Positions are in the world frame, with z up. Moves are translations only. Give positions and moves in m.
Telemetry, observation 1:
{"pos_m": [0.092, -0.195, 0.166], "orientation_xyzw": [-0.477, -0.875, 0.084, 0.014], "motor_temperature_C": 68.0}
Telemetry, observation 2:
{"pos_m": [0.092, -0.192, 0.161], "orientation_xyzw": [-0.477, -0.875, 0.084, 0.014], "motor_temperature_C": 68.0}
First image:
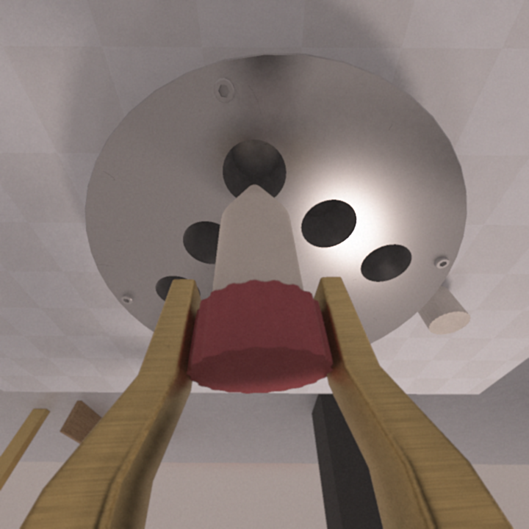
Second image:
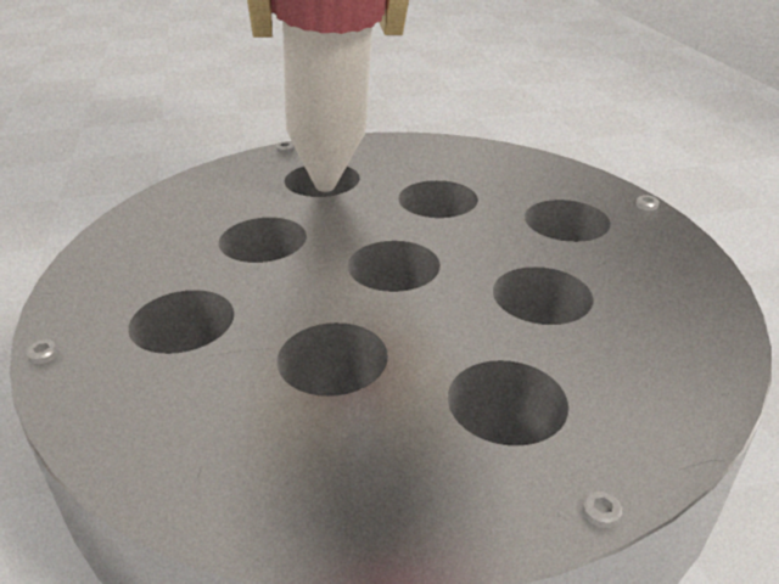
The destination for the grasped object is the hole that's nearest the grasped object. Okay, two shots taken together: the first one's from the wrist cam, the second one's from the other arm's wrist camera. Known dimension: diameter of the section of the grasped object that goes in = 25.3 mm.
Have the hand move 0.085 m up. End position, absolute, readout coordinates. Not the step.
[0.092, -0.192, 0.246]
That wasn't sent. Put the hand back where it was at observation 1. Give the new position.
[0.092, -0.195, 0.166]
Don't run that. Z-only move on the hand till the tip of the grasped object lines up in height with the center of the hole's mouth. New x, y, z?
[0.092, -0.192, 0.160]
